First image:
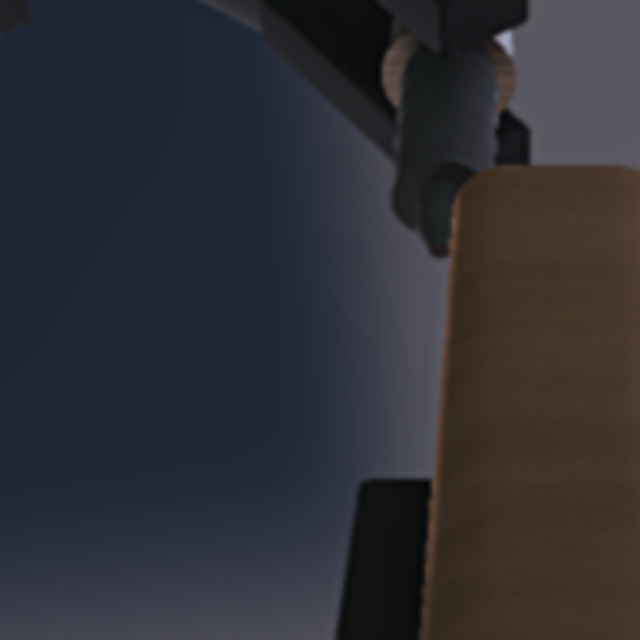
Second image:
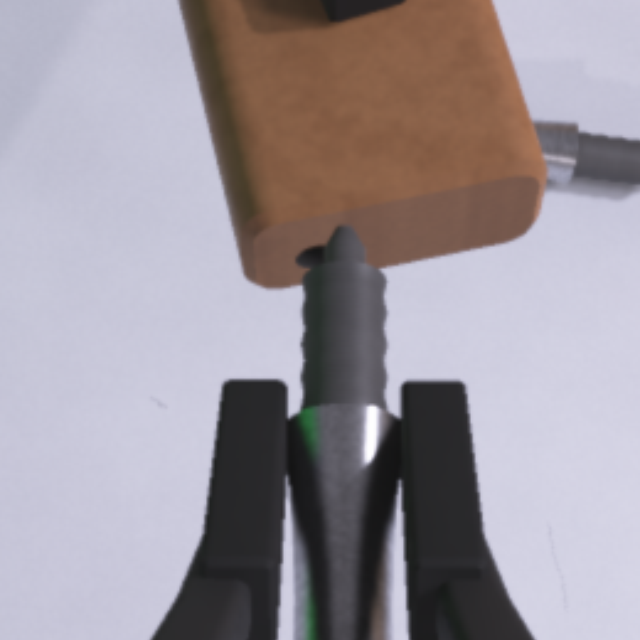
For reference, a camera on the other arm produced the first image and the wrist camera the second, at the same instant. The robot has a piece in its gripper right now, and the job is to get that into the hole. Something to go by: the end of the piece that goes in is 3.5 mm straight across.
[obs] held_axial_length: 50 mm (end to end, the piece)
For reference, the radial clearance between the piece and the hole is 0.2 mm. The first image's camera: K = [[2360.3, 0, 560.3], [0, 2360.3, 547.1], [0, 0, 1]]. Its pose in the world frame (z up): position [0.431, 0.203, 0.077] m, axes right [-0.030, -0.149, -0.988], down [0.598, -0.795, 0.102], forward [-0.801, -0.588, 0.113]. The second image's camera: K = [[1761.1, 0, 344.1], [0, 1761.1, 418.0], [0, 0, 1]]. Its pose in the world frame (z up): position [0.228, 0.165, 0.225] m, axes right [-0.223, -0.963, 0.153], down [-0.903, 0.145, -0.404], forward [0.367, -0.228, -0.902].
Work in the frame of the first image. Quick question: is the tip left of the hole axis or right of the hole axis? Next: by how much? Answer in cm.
Left, 0.90 cm
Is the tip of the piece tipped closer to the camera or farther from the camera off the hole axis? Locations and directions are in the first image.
Farther
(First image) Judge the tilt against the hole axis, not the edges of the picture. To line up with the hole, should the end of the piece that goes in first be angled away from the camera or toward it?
toward
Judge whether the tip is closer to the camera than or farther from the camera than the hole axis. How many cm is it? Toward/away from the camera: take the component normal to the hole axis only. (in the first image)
Farther, 0.22 cm
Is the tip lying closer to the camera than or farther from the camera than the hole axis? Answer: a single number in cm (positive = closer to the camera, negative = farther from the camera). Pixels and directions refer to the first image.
-0.22
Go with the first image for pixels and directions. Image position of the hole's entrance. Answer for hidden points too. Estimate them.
(578, 249)
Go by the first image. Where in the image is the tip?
(440, 250)
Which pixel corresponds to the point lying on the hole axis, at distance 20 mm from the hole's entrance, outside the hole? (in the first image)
(576, 110)
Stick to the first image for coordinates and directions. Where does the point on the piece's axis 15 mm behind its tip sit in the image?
(447, 104)
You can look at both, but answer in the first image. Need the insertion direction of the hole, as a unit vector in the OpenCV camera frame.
[0.00, 0.59, -0.80]
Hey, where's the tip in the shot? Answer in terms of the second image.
(344, 229)
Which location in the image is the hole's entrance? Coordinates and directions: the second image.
(317, 256)
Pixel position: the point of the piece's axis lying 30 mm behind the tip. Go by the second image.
(343, 573)
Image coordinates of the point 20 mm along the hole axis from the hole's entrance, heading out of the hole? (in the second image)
(370, 460)
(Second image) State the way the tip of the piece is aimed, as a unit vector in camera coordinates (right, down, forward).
[0.00, -0.92, 0.40]
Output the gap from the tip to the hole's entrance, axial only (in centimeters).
0.29 cm
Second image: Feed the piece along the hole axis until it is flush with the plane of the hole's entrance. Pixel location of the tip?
(336, 199)
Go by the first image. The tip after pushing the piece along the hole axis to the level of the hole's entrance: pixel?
(438, 273)
